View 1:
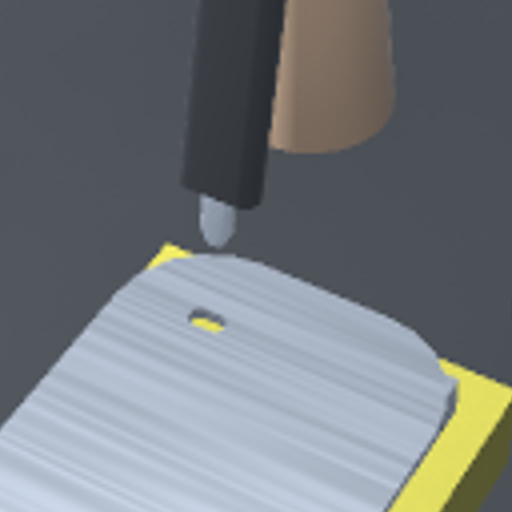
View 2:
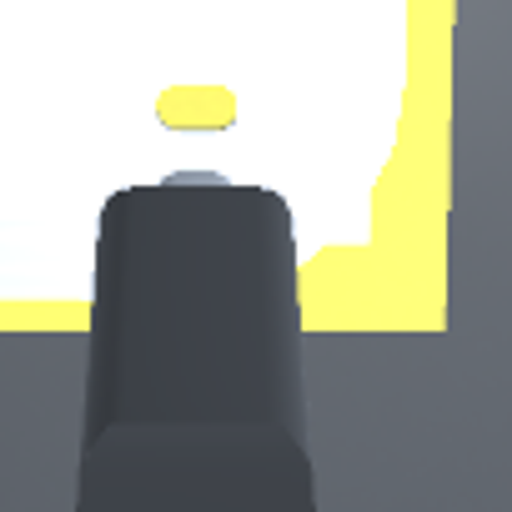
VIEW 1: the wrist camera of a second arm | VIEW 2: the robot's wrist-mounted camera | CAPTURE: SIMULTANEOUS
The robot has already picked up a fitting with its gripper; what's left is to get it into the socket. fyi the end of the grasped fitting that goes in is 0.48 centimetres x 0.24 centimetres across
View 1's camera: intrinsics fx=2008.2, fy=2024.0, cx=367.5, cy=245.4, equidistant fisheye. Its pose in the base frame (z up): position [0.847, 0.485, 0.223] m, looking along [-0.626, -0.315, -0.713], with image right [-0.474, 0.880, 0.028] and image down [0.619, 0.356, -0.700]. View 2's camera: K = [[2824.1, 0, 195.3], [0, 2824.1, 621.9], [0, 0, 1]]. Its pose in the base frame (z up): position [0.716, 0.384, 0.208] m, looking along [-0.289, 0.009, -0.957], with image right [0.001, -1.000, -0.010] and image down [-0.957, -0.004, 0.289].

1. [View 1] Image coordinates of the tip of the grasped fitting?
(215, 244)

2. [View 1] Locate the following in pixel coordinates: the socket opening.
(207, 320)

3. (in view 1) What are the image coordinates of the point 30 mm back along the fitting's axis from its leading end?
(237, 39)

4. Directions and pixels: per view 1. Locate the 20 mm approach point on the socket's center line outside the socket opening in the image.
(202, 212)

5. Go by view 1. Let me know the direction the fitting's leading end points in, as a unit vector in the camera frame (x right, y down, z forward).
[-0.13, 0.83, 0.54]

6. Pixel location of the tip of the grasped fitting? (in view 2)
(195, 175)

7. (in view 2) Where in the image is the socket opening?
(197, 107)

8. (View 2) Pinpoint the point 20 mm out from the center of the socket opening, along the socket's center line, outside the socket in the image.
(194, 147)

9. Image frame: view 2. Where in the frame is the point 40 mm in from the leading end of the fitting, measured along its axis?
(195, 481)

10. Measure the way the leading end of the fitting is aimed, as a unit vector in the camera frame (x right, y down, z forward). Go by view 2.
[0.00, -0.51, 0.86]

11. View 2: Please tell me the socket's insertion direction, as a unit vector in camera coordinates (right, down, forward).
[0.01, -0.29, 0.96]

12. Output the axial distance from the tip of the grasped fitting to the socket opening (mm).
12.0 mm

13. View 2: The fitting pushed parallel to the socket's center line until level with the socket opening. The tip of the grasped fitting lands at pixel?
(197, 149)

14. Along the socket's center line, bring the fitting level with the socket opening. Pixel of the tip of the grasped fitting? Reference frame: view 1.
(217, 307)

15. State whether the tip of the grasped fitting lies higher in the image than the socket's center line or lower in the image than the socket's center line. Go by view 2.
Lower

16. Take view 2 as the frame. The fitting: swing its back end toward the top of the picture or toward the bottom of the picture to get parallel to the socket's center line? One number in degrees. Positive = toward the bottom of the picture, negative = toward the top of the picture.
-14

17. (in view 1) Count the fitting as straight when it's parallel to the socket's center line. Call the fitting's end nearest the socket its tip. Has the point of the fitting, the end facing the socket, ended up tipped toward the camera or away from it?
Toward the camera

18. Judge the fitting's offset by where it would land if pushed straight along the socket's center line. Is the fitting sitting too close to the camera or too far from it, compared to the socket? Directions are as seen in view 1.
Too far

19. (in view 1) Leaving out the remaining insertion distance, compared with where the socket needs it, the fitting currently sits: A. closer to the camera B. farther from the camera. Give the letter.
B
